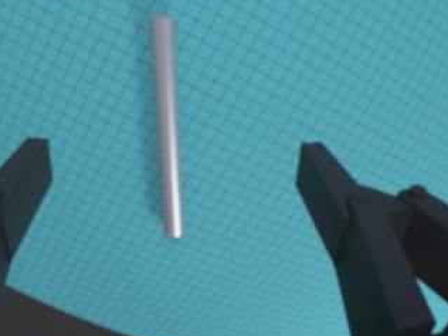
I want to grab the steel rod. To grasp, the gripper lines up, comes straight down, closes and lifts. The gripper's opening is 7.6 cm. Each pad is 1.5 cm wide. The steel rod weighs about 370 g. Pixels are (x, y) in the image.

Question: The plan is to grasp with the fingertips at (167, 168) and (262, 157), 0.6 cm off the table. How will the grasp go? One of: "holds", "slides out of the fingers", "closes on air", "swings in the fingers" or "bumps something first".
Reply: bumps something first
